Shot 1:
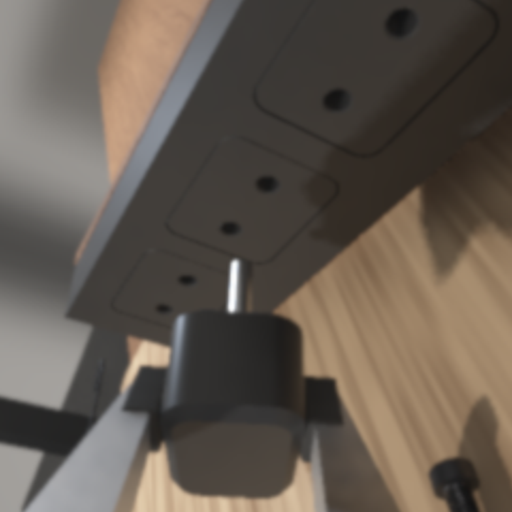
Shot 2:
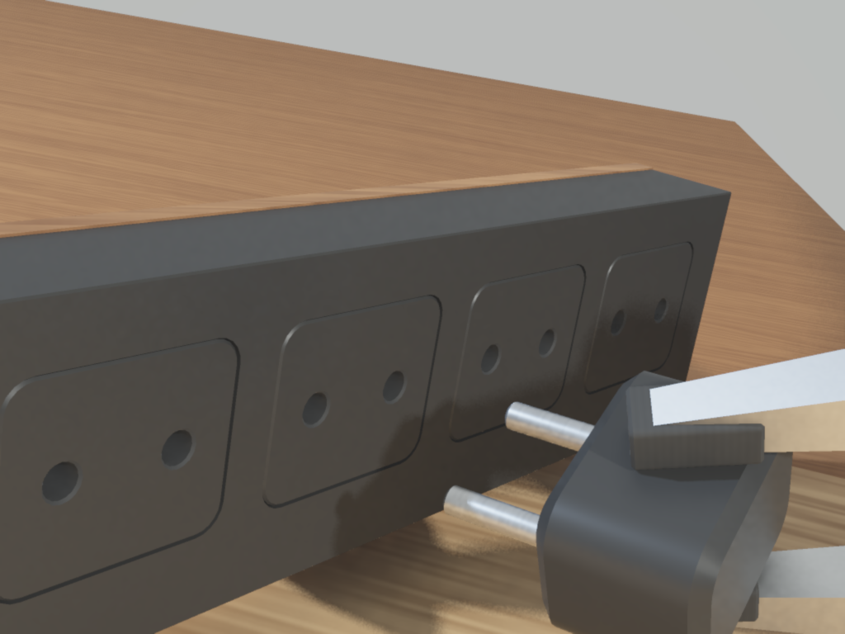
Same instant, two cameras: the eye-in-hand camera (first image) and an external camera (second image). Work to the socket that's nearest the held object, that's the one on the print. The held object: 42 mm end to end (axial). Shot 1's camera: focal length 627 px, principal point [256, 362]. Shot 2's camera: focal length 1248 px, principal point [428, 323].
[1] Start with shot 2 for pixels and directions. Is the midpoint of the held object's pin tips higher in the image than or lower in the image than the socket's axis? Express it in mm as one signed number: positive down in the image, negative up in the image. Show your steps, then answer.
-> Tip at [480, 455], socket at [357, 397]
Gap along the axis ≈ 25.0 mm
Pushed straight in, it lands at [357, 397]
Its miss has a component of 0.4 px up in the image
Scale that way ≈ 6.24 px/mm
Offset = 0.4 / 6.24 = 0.1 mm
So: -0.1

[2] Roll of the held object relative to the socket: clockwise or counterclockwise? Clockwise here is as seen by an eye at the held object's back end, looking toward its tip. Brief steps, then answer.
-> Across its tip, its midline runs from [441, 508] to [516, 405]
Matched to the socket, that would run from [441, 477] to [515, 435]
So it's rolled about 27° counterclockwise
So: counterclockwise

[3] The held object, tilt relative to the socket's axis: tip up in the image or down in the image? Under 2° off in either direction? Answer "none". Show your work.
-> Tip at [480, 455]
30 mm back along its center line: [669, 518]
If it were straight, that would be at [654, 537]
The difference has a component of 23.6 px up in the image
At about 7.3 px/mm, that's 23.6 / 7.3 = 3.2 mm
Its back end leans asin(3.2 / 30) = 6° that way, so its tip points down in the image
So: down

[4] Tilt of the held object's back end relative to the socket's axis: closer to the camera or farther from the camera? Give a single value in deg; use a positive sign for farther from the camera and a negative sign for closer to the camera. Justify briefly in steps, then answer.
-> If it were straight, the held object would be seen about 61° from end-on
It's seen about 66° from end-on
Its back end leans 66 - 61 = 5° farther from the camera, so its tip points closer to the camera
So: 5
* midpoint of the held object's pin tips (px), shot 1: [241, 294]
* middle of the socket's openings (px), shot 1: [248, 208]
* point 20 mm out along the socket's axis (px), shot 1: [243, 276]
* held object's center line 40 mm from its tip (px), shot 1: [232, 454]
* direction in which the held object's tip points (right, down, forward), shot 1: [0.03, -0.82, 0.58]
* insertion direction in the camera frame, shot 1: [0.05, -0.89, 0.45]
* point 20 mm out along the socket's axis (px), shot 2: [454, 443]
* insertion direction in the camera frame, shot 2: [-0.77, -0.31, 0.56]
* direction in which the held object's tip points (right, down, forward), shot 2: [-0.85, -0.24, 0.46]
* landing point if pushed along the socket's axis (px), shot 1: [248, 208]

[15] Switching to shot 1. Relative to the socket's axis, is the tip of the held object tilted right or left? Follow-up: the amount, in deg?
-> left, 1°
